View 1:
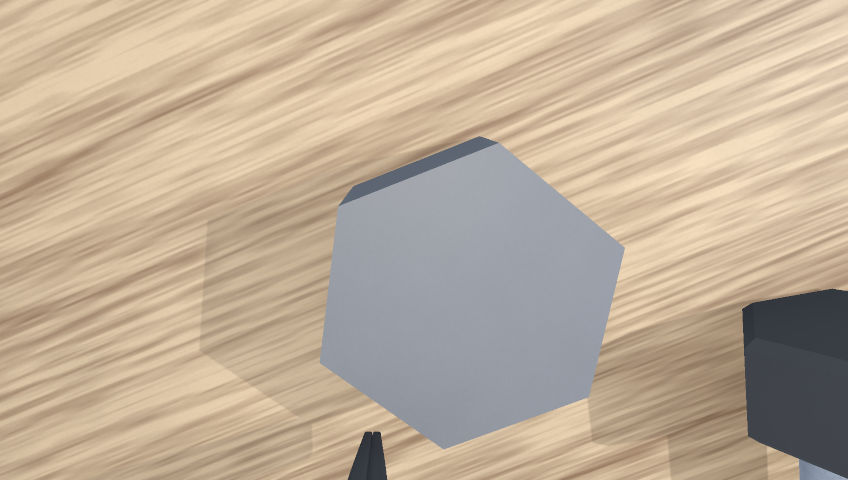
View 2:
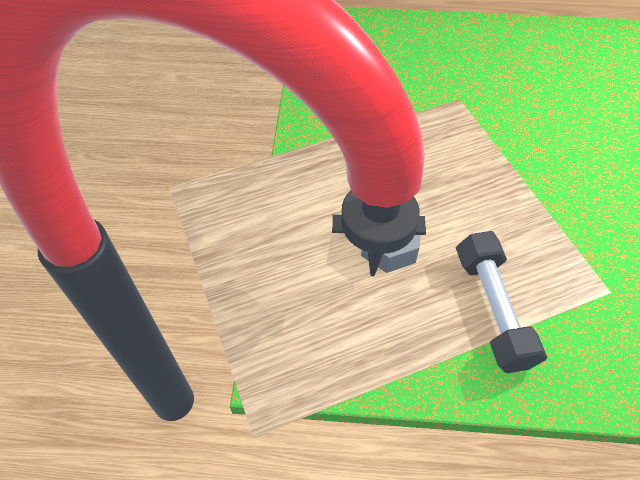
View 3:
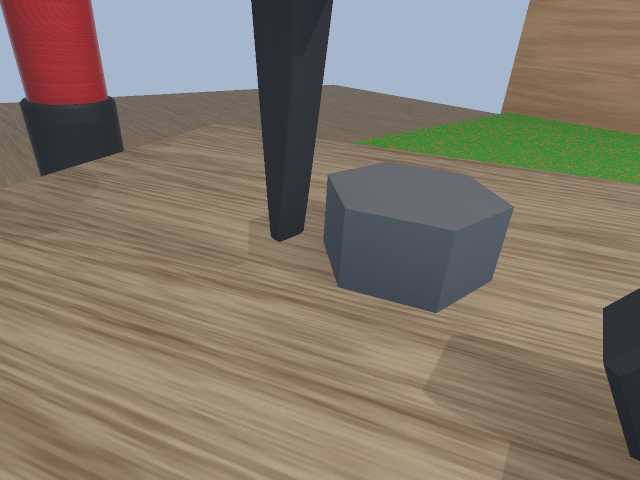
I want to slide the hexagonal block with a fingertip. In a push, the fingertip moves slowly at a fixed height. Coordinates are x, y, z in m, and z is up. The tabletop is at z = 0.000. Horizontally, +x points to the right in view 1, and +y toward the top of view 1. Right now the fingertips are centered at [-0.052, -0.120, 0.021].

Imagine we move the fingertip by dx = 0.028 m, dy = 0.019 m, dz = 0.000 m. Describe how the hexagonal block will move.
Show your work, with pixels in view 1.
The push goes from [373, 450] to [465, 394].
In view 1, it goes mostly right.
The center of mass is at [462, 284].
The push's line passes below the center of mass.
Pushing right, below the center of mass, turns it counterclockwise.
Answer: It slides, and turns counterclockwise by about 15° (seen from above).

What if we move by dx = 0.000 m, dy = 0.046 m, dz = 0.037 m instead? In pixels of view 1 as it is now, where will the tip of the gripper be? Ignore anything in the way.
[357, 366]
